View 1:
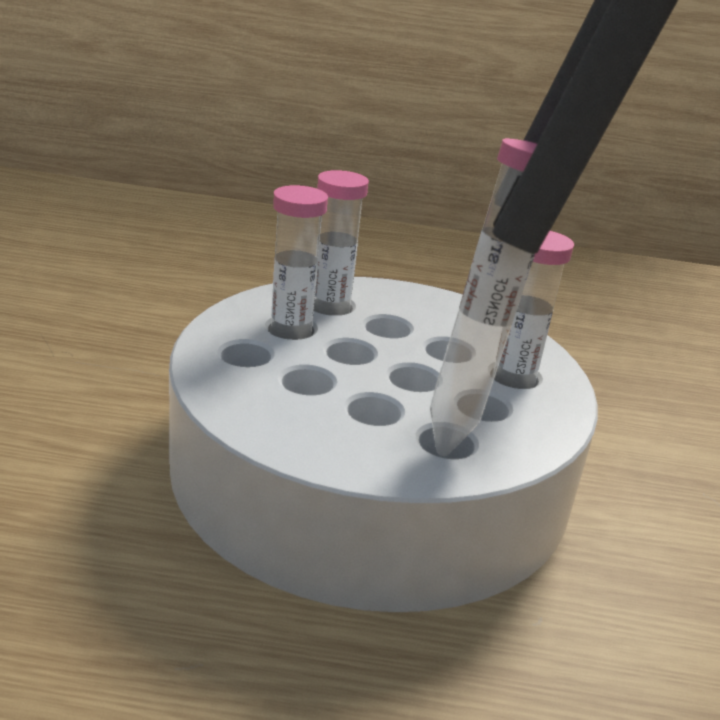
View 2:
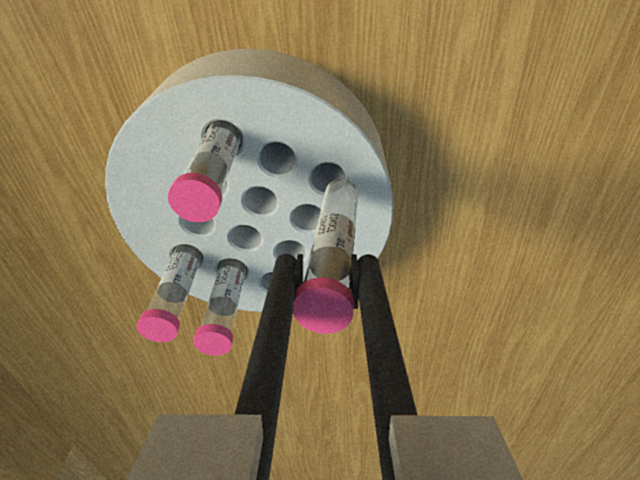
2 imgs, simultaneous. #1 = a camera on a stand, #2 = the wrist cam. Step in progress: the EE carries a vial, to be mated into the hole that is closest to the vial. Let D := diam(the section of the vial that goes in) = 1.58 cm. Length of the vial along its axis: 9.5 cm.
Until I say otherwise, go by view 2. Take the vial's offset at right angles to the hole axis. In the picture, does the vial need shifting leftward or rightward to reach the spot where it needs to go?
It needs shifting leftward.
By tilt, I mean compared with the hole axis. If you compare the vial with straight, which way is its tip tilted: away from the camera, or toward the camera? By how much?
Away from the camera, 6 degrees
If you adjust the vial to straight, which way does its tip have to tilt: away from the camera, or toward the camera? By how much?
Toward the camera, 6 degrees
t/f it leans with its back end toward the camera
true
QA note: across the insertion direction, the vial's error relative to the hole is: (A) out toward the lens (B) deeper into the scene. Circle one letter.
B
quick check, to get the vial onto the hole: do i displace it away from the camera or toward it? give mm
toward the camera, 1.3 mm
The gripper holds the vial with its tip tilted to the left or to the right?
The tip is tilted to the right.
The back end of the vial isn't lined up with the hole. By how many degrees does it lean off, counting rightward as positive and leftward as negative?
-5°
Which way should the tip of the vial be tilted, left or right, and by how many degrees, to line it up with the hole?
Left, 5 degrees
